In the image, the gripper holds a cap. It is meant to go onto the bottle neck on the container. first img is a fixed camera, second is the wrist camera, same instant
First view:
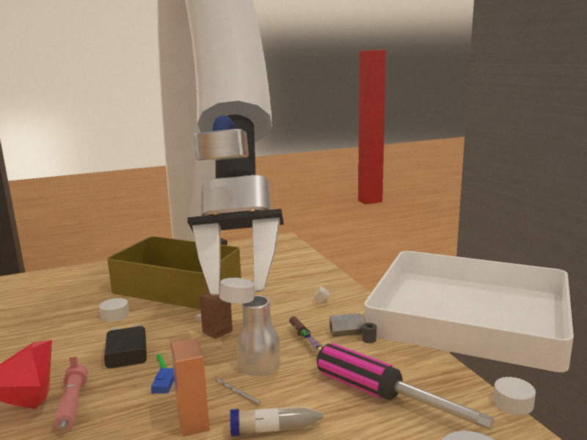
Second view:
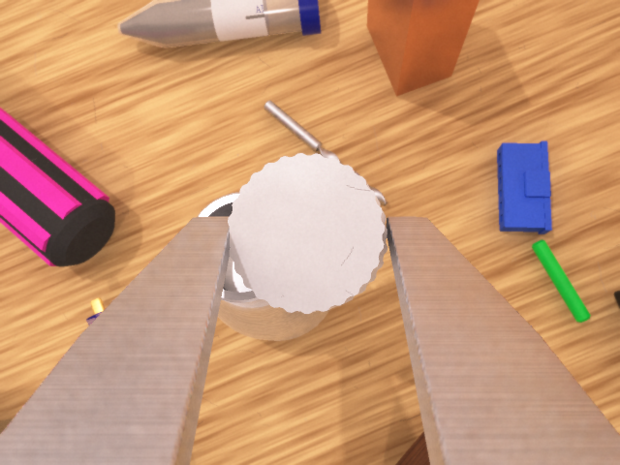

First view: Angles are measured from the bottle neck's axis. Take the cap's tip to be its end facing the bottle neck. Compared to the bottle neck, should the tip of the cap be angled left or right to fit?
Right.
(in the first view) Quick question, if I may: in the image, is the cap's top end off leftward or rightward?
It is off 7° rightward.
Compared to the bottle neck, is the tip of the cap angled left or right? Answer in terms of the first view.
Left.
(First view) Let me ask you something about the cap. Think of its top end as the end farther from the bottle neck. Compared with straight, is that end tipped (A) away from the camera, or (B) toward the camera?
A
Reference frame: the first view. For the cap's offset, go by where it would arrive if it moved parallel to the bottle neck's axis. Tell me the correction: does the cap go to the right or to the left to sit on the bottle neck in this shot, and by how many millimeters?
To the right, 17.1 millimeters
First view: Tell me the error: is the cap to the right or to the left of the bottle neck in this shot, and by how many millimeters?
To the left, 17.1 millimeters
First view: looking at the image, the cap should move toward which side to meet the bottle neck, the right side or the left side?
the right side
